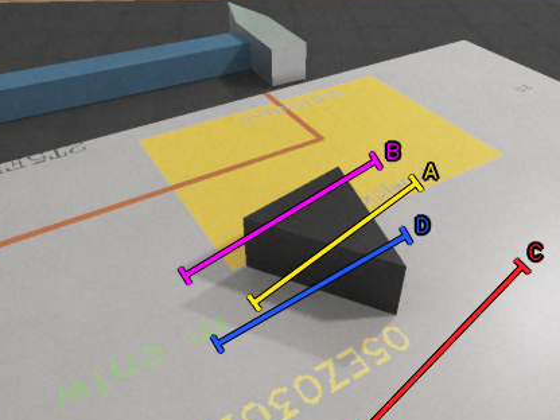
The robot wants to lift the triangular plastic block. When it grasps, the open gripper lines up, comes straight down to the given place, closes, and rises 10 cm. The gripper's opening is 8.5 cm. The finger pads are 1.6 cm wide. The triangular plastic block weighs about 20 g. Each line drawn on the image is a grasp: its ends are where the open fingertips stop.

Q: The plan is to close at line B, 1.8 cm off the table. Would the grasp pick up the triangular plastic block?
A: Yes
